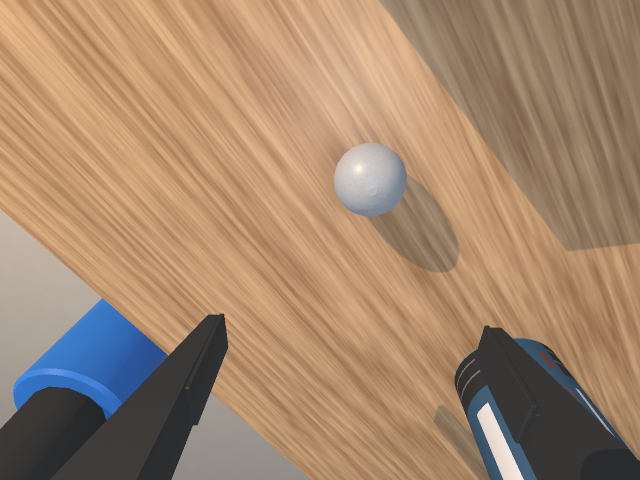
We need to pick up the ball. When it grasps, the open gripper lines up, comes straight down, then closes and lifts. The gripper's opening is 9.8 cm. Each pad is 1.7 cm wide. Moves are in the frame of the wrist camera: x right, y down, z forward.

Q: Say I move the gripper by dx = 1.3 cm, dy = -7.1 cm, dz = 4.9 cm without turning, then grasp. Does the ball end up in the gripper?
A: Yes

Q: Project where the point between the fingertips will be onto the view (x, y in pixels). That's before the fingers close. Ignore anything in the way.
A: [366, 176]
